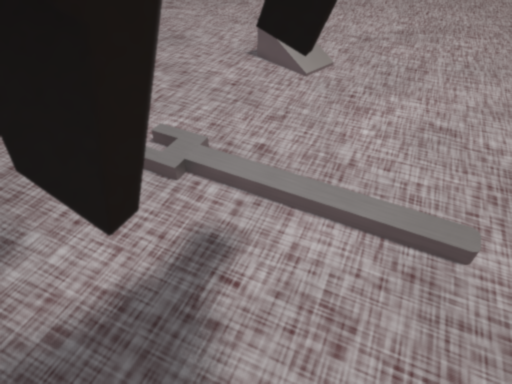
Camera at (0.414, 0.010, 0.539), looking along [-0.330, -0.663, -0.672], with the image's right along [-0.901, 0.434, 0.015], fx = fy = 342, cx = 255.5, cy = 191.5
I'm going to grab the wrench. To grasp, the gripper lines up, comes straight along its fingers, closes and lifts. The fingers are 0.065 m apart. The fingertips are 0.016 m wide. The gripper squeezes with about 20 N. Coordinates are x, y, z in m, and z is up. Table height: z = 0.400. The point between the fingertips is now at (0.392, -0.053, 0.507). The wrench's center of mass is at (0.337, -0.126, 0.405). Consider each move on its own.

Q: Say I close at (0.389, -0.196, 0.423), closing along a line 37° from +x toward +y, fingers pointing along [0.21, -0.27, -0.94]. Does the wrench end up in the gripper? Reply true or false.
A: false

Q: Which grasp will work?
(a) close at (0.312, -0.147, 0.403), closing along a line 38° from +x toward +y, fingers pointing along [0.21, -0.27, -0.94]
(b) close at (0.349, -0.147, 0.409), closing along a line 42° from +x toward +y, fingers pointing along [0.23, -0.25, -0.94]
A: (b)

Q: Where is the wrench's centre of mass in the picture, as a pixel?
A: (269, 182)

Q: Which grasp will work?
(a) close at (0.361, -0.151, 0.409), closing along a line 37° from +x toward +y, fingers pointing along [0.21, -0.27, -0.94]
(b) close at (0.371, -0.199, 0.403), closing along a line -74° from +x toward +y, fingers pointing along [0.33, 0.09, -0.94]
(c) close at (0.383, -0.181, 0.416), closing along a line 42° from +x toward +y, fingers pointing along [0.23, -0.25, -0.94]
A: (a)

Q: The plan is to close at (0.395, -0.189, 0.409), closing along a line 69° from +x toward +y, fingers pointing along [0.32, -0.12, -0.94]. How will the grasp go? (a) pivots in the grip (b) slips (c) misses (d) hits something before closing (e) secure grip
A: a

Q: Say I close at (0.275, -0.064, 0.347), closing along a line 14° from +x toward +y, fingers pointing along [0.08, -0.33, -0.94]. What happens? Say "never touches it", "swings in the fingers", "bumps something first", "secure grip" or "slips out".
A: bumps something first

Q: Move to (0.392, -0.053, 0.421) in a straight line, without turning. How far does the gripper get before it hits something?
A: All the way
